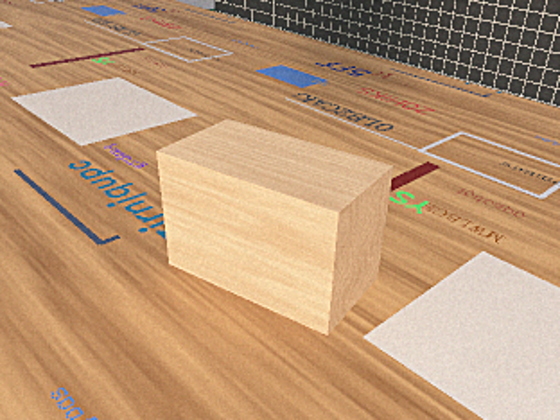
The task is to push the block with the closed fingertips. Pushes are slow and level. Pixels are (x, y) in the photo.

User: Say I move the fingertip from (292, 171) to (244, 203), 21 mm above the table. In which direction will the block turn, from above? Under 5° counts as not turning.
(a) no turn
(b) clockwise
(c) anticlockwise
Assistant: c

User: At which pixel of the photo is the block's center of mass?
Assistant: (273, 218)

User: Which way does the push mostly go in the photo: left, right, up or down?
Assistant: left
